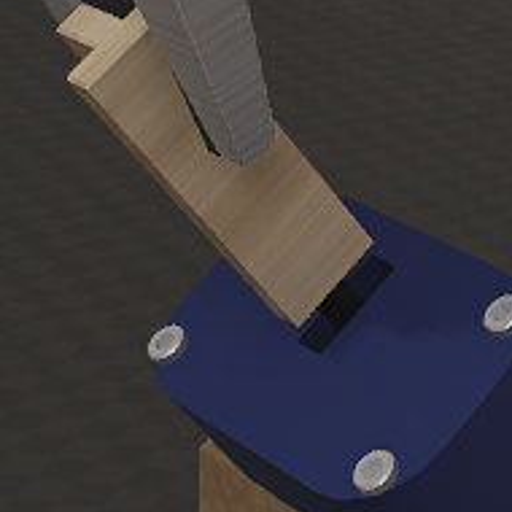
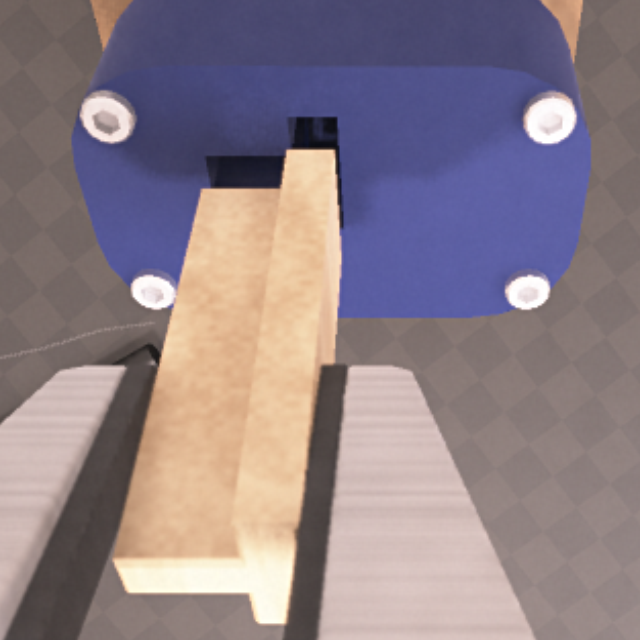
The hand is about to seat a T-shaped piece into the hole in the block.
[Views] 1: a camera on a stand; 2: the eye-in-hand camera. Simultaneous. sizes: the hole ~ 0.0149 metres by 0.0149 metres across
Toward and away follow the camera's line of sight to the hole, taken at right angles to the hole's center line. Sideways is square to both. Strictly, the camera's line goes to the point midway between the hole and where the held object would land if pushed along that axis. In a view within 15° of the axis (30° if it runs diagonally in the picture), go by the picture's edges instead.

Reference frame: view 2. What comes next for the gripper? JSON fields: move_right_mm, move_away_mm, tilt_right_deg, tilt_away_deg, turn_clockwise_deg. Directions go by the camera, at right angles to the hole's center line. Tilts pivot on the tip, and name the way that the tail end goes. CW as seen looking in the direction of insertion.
{"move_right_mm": -0.2, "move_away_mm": 0.0, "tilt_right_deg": 0, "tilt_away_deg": 0, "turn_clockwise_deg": 0}
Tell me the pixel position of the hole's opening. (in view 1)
(325, 292)
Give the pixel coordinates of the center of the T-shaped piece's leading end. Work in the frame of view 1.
(306, 269)
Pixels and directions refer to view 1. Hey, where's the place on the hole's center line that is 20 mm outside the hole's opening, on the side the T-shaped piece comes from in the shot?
(244, 198)
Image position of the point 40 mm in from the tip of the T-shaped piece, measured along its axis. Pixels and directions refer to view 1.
(131, 66)
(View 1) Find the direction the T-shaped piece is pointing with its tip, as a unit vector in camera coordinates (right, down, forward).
[0.39, 0.69, 0.61]
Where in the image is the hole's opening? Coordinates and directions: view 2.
(274, 175)
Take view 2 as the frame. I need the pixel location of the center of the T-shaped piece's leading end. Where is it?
(272, 203)
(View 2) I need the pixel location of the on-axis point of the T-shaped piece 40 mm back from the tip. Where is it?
(224, 507)
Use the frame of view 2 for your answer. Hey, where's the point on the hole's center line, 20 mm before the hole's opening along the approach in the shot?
(255, 295)
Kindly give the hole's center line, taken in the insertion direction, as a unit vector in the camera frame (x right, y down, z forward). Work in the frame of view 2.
[0.00, -0.75, 0.67]
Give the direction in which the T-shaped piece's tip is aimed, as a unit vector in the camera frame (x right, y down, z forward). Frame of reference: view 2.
[0.00, -0.75, 0.67]
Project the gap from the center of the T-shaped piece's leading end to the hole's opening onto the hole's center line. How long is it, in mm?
5.1 mm
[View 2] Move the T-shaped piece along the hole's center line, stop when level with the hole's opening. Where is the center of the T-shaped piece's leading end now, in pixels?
(276, 175)
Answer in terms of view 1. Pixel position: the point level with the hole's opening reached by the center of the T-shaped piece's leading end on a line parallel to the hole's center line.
(326, 293)
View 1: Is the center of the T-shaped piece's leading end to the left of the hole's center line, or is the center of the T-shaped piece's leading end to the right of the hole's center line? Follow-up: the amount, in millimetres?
0.0 mm
